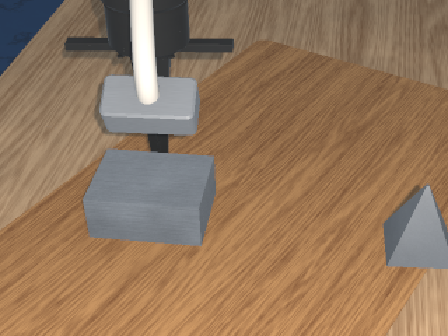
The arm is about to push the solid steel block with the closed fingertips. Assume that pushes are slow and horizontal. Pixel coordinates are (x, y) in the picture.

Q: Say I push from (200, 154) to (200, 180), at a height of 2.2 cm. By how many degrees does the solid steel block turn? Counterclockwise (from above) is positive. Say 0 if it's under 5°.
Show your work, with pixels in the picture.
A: In the picture, it goes mostly down.
The center of mass is at (153, 196). Projected to the push's height, it's at (152, 190).
The push's line passes right of the center of mass.
Pushing down, right of the center of mass, turns it clockwise.
Answer: -18
